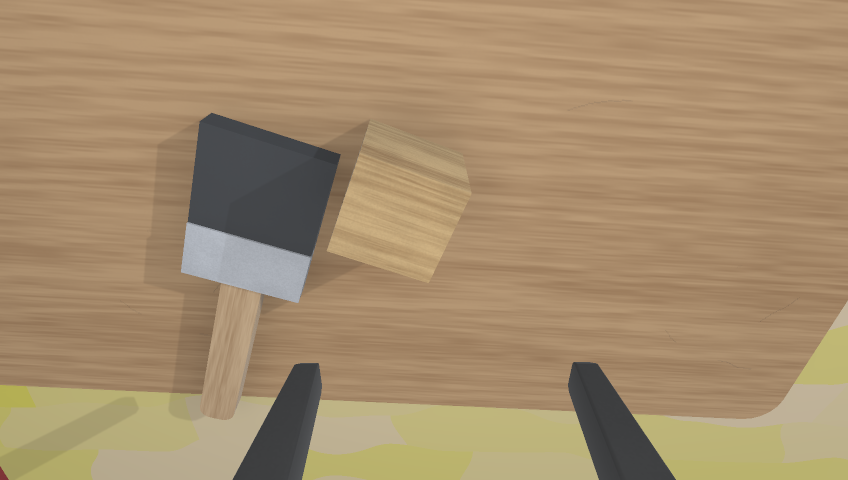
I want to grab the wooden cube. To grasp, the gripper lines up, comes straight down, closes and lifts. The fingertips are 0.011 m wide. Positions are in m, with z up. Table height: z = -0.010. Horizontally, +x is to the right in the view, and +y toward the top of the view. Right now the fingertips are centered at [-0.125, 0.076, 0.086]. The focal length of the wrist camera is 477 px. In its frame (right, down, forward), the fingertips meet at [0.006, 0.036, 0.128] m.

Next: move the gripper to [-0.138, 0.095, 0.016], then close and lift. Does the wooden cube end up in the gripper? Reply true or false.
true

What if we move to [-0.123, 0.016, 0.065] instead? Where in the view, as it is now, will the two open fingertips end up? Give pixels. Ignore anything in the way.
[352, 449] and [533, 448]

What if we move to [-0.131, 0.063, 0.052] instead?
[322, 328] and [517, 327]

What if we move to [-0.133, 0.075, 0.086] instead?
[289, 376] and [538, 376]

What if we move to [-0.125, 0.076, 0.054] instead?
[338, 301] and [543, 301]
